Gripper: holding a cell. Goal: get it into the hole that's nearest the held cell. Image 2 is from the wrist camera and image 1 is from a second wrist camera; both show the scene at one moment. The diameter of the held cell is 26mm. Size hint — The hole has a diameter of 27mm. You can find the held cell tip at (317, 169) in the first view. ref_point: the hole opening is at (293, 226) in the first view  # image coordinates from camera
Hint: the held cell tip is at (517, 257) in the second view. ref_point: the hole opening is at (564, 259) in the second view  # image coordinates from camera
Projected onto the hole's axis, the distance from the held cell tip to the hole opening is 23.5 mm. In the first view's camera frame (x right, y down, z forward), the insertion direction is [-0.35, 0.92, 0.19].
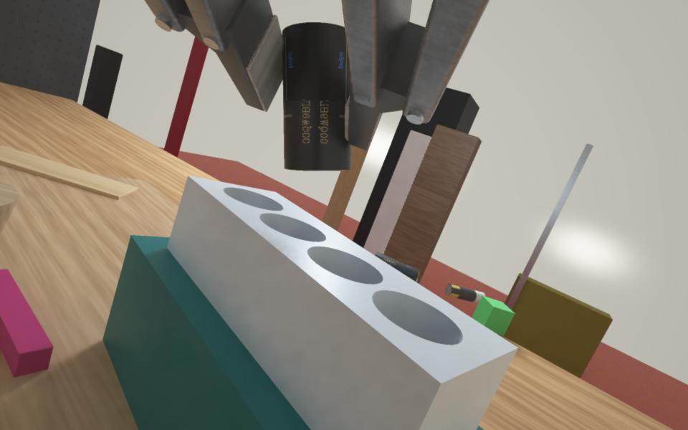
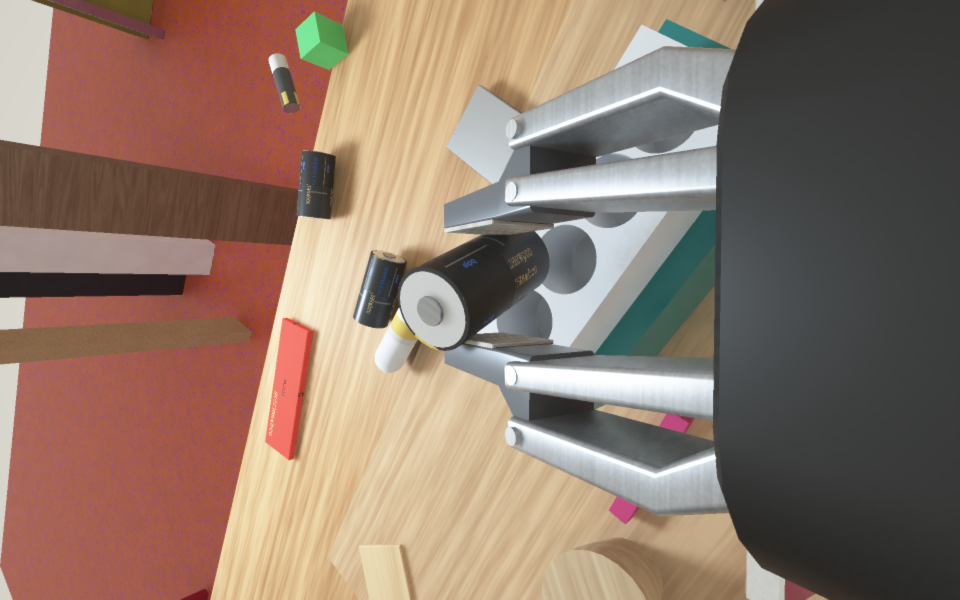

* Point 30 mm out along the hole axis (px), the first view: (319, 153)
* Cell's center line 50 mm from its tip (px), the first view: (317, 33)
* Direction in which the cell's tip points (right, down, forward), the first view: [-0.01, 0.99, 0.17]
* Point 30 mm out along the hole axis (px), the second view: (522, 256)
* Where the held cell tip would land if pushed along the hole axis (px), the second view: (549, 259)
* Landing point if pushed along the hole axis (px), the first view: (297, 224)

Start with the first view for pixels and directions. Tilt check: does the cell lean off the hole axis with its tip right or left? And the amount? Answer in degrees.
Right, 20°

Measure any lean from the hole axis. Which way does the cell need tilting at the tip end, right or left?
Left

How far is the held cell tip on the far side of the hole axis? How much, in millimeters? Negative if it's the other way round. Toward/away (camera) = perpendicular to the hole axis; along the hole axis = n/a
+6

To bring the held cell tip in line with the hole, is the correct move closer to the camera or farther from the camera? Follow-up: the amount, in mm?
Closer, 6 mm

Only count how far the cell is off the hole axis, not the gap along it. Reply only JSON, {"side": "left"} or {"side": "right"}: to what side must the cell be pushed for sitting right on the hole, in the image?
{"side": "left"}

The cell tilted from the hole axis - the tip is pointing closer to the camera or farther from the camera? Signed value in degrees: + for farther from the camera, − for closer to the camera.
-3

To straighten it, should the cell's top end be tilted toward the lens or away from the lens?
Toward the lens, 3 degrees.

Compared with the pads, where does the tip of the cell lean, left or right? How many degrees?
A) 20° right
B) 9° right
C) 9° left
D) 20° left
A

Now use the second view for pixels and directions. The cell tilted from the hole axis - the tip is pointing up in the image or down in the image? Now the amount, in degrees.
Up, 20°

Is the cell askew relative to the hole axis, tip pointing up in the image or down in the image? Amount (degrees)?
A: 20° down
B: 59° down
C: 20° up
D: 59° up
C

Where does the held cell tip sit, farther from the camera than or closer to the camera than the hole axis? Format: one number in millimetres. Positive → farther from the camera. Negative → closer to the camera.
+6
